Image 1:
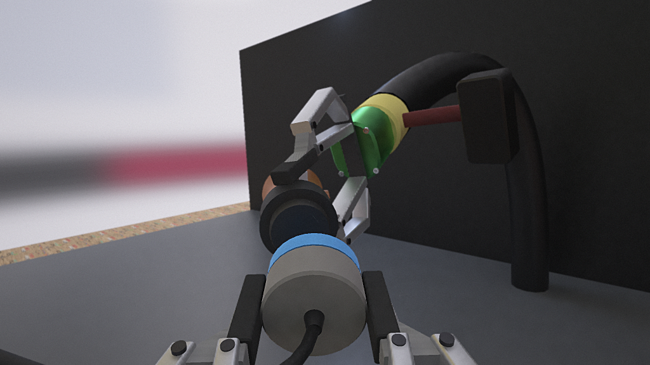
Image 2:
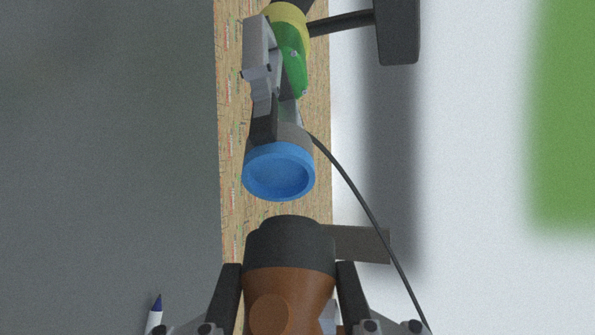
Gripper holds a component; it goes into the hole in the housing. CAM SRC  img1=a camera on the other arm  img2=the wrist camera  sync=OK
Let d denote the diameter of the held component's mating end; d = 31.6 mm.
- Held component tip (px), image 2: [291, 228]

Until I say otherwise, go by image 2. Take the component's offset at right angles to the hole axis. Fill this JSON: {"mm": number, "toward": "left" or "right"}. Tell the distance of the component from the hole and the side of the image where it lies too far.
{"mm": 6.7, "toward": "right"}

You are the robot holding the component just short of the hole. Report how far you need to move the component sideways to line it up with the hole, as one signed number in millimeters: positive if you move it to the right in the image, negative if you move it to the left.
-6.7 mm
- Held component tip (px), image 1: [300, 232]
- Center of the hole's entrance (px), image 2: [278, 179]
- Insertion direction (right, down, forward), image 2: [-0.02, -0.71, 0.70]

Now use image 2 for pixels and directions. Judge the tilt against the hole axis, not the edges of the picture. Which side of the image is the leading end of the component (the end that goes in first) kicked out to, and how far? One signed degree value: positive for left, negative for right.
-3°

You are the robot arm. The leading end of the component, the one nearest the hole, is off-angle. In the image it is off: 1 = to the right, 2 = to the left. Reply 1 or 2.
1
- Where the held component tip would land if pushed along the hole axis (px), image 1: [298, 263]

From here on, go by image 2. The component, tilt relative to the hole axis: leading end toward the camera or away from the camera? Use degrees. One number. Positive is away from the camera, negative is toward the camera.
-9
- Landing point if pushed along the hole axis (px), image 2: [290, 185]
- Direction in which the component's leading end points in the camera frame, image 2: [0.04, -0.81, 0.59]

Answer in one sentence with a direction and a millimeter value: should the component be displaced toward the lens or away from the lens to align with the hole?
It should be displaced 5.2 mm toward the lens.
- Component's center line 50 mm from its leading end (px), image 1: [294, 200]
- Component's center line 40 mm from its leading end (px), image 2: [286, 318]
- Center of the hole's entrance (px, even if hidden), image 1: [314, 272]
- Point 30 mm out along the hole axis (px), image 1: [314, 237]
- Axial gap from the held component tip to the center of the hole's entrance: 27.0 mm

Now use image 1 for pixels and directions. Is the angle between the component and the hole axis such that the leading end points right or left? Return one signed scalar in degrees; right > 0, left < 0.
7

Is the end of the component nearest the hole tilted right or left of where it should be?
right
